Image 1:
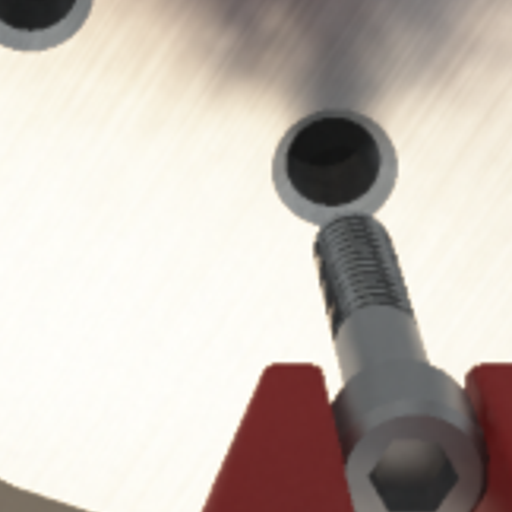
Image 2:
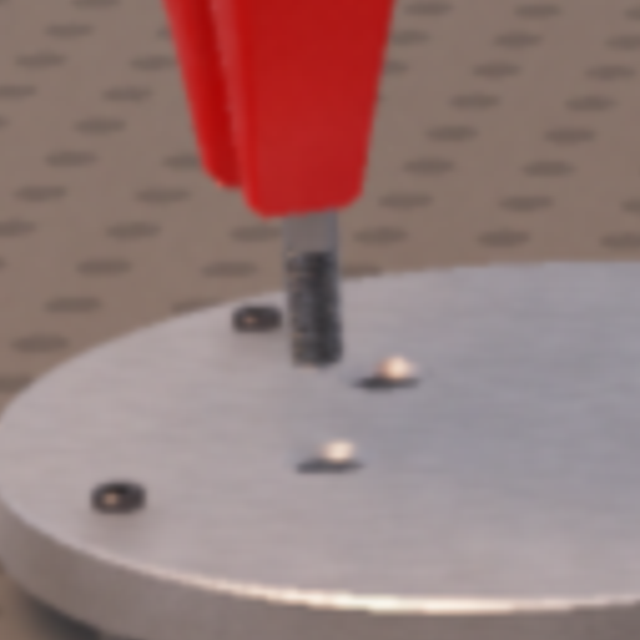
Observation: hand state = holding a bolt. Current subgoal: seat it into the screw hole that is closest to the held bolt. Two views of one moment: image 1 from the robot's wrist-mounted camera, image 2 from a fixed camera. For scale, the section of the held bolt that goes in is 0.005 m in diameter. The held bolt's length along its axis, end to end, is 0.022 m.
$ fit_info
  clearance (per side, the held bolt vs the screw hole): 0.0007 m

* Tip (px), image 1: (352, 246)
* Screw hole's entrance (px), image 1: (334, 169)
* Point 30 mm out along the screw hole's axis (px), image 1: (407, 447)
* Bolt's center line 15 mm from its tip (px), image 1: (390, 389)
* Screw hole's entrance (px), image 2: (327, 458)
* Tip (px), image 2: (316, 362)
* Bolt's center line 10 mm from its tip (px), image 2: (311, 252)
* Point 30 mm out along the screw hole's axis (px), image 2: (313, 130)
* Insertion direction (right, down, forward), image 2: [-0.03, 0.96, 0.29]
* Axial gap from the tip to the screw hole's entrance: 9.0 mm
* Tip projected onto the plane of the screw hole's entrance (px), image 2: (320, 460)
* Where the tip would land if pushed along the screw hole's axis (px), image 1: (334, 178)
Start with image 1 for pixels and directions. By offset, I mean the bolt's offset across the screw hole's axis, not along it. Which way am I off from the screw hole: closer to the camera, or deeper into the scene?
Deeper into the scene.
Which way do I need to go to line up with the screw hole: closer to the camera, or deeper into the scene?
Closer to the camera.
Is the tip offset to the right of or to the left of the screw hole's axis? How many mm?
Left, 0.2 mm
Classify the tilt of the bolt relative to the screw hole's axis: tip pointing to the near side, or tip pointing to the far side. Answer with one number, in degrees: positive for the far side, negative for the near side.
0
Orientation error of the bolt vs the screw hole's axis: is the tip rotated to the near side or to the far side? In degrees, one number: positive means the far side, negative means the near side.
0
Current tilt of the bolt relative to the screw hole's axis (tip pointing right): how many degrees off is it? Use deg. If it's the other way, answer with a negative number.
0
